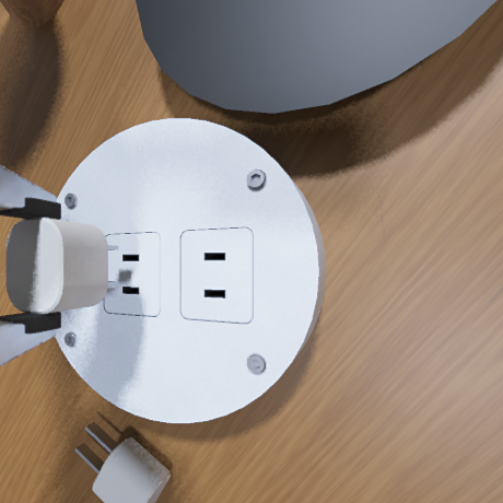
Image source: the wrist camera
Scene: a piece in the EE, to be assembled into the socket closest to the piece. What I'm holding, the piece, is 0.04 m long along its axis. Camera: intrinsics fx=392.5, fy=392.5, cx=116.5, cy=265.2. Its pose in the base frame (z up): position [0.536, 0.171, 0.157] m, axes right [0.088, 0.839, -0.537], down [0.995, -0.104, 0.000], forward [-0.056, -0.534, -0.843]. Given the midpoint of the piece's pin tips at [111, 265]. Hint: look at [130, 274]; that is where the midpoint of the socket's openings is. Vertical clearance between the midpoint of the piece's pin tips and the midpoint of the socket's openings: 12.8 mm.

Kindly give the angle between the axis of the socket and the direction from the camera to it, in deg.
31°
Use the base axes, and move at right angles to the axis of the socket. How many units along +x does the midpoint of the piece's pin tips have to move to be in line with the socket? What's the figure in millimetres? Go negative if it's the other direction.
3.3
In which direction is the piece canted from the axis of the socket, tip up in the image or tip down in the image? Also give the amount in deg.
0°
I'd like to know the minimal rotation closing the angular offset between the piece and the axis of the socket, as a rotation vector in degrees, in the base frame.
[0, 0, 0]
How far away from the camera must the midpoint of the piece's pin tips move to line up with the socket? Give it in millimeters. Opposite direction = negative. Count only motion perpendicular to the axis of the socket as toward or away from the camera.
-0.3
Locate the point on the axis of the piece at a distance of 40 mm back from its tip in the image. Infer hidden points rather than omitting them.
[32, 265]
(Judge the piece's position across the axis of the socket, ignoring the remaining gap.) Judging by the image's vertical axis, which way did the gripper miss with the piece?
Up
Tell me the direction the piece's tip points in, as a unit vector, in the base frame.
[0.00, 0.00, -1.00]
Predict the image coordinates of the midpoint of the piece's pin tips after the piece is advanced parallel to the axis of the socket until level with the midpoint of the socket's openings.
[129, 265]
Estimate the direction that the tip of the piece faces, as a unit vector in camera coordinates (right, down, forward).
[0.54, 0.00, 0.84]
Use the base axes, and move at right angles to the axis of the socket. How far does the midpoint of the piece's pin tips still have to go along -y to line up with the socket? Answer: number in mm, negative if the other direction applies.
-0.1
